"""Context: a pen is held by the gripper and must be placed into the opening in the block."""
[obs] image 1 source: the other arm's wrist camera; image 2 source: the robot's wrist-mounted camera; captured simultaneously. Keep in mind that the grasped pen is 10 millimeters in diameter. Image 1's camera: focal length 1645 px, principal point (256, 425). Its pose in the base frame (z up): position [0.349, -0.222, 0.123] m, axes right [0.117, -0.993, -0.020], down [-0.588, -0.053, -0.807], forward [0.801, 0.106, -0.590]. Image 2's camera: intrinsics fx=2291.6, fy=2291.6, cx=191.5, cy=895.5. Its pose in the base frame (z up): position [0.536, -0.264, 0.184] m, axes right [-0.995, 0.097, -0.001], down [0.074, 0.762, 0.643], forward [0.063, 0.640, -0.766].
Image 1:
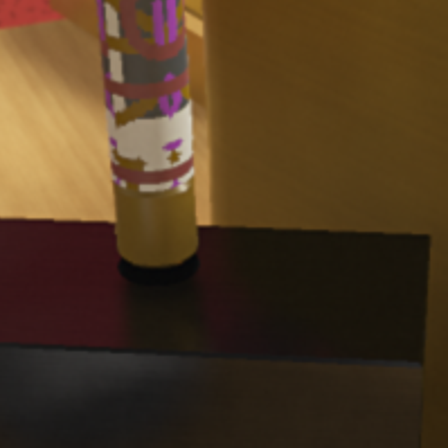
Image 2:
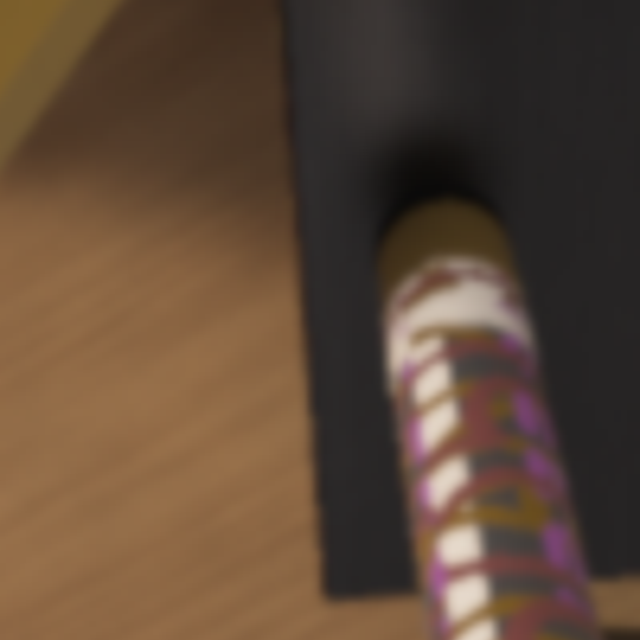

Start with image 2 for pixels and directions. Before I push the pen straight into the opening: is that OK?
Yes. It's lined up and straight, so push it straight in.
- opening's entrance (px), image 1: (158, 264)
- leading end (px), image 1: (158, 251)
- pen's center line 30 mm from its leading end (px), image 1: (141, 23)
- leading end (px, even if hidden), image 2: (443, 259)
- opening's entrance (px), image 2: (441, 249)
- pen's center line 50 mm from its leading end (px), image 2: (511, 628)
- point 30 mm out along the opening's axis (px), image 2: (478, 442)
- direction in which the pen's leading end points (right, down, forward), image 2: [0.00, -0.65, 0.76]
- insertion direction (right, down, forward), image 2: [0.00, -0.64, 0.77]
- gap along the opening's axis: 1.9 mm
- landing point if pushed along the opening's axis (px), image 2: (441, 249)
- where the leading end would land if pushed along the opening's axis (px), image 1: (159, 264)
